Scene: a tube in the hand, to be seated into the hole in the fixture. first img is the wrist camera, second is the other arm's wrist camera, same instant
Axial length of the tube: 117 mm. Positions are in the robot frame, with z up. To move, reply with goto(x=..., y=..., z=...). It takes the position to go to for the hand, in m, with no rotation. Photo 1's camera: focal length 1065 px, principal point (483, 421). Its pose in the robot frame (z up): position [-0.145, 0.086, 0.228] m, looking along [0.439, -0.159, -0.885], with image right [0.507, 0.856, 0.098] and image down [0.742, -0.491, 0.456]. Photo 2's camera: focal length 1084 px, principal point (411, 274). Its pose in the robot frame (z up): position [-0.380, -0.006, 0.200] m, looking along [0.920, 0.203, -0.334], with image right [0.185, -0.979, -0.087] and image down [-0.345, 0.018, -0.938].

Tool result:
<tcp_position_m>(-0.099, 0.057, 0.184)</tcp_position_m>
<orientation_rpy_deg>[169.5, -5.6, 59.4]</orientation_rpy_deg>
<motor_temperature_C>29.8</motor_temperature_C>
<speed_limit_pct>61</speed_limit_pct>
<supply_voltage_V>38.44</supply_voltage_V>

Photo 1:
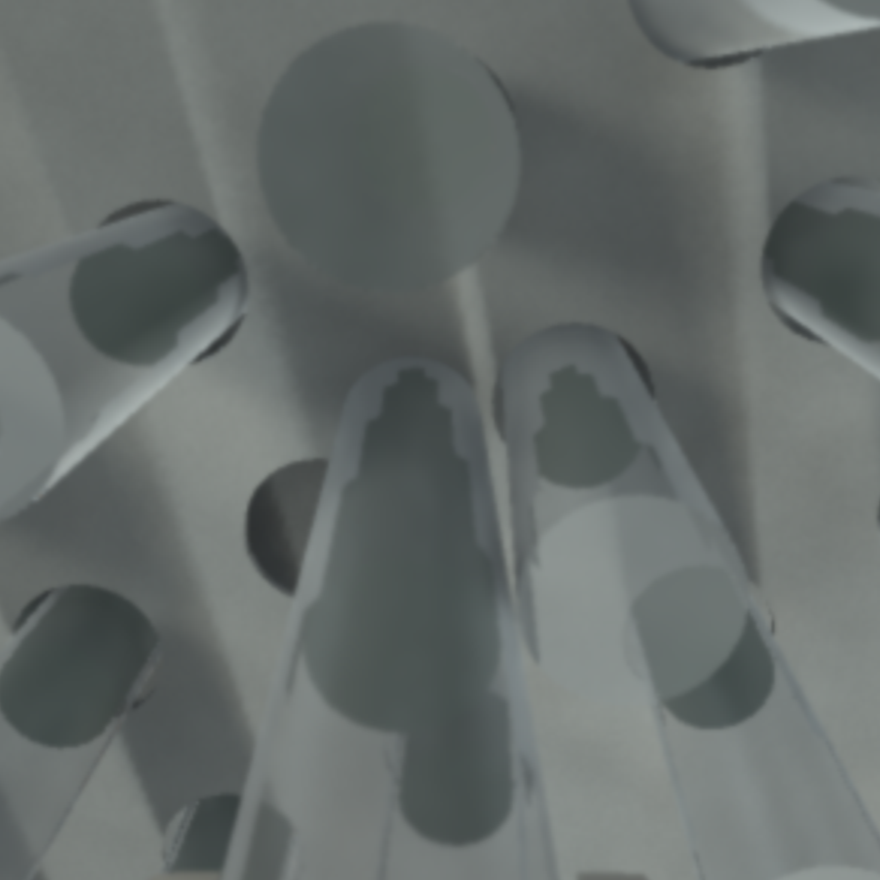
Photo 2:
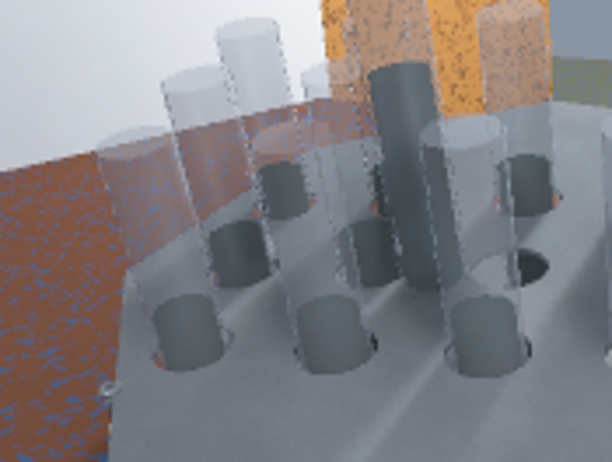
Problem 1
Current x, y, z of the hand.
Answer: (-0.099, 0.057, 0.184)

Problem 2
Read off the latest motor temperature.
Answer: 29.8 C
